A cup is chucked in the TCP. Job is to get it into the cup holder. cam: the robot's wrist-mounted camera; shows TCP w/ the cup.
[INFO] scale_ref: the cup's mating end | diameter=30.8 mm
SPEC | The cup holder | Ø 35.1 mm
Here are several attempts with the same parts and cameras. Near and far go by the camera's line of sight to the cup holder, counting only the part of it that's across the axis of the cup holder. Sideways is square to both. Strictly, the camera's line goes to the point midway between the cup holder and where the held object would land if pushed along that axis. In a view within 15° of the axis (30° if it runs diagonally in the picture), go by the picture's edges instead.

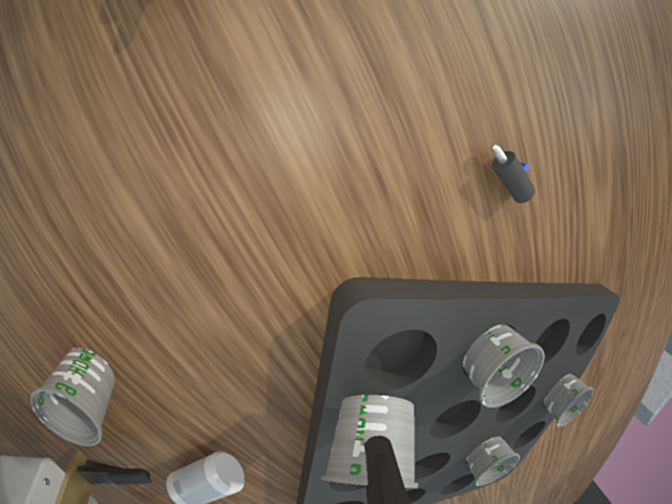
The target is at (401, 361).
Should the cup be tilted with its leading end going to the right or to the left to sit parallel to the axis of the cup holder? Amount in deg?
left, 28°
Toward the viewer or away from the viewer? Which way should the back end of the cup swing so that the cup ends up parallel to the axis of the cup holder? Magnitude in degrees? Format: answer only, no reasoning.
toward, 19°
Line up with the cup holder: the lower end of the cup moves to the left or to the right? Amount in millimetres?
right, 18 mm
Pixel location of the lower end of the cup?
(377, 405)
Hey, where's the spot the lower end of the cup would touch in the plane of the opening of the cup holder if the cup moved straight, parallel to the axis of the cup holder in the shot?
(370, 387)
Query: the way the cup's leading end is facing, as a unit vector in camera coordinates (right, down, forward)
[0.14, -0.75, 0.65]

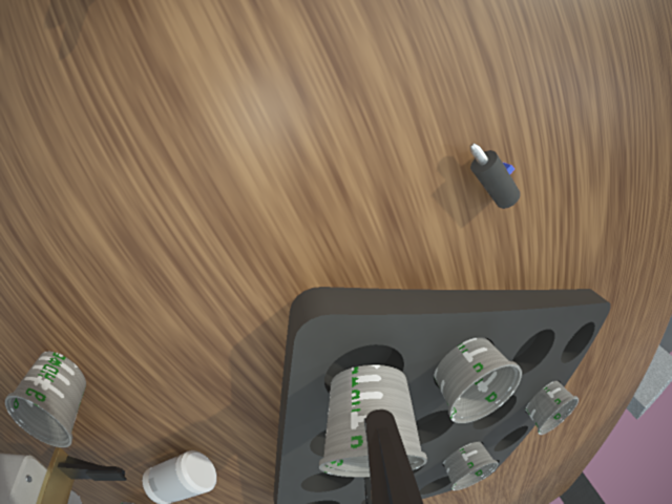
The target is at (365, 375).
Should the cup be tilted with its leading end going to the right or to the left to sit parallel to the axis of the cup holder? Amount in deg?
left, 16°
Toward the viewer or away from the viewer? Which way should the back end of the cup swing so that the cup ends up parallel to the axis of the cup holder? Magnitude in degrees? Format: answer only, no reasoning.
toward, 10°
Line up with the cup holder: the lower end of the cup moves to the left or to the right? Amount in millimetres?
0 mm
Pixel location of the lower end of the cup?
(368, 384)
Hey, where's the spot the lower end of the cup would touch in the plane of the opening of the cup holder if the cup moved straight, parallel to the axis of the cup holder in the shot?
(365, 375)
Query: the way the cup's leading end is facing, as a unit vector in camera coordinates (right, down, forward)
[0.01, -0.63, 0.77]

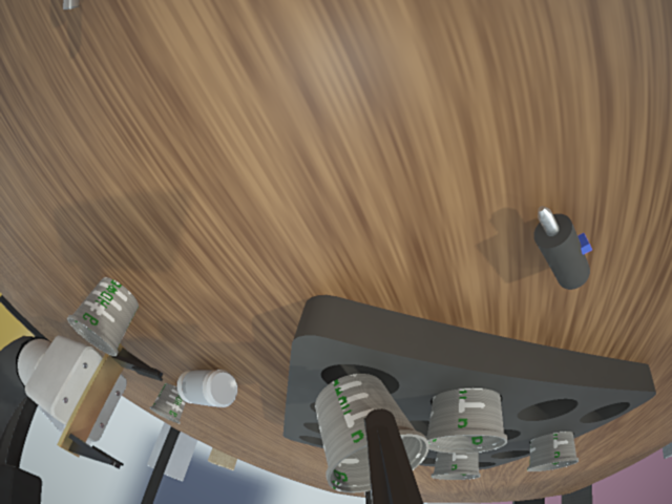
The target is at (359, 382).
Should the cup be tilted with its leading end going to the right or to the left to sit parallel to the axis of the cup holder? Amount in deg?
right, 25°
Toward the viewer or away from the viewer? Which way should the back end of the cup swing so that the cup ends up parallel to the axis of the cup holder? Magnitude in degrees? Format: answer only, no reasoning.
away, 25°
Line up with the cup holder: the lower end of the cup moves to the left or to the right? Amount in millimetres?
right, 2 mm
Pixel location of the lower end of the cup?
(350, 399)
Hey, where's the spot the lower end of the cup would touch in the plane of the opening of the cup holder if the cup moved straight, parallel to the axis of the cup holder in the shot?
(354, 381)
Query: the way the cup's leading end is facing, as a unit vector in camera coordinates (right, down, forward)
[-0.26, -0.36, 0.90]

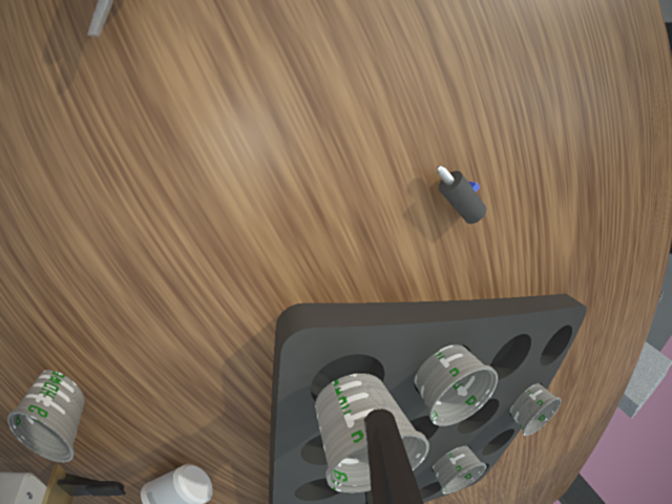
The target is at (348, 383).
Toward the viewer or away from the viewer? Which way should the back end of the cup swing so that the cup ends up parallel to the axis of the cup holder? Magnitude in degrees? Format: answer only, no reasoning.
0°
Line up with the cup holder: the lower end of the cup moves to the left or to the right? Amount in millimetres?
right, 2 mm
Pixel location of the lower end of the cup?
(350, 399)
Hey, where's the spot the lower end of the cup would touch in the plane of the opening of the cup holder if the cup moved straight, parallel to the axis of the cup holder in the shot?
(344, 384)
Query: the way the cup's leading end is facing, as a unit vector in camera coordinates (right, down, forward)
[-0.26, -0.36, 0.90]

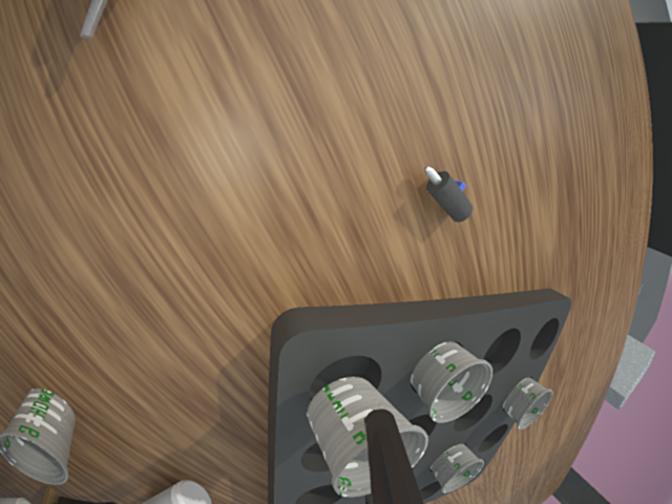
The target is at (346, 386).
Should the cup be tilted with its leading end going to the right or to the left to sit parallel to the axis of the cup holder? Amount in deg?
right, 4°
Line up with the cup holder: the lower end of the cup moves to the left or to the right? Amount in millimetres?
right, 6 mm
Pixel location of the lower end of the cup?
(341, 405)
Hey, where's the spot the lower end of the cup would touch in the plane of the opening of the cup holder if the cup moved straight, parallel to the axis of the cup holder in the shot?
(334, 391)
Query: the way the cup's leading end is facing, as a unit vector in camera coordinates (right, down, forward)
[-0.41, -0.30, 0.86]

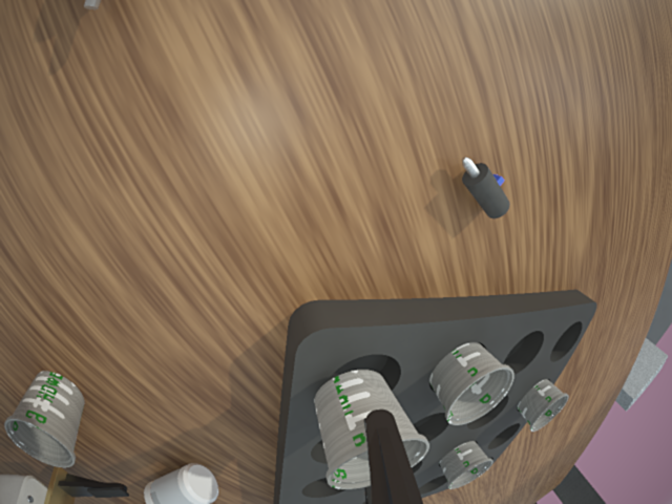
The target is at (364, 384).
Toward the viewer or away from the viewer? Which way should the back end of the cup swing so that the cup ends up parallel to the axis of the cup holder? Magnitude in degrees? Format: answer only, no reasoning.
toward, 3°
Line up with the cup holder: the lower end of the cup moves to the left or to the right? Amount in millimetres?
right, 7 mm
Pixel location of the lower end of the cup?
(350, 394)
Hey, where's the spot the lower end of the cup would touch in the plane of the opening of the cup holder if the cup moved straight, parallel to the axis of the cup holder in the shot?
(347, 387)
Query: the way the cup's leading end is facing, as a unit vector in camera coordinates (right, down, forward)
[-0.27, -0.46, 0.85]
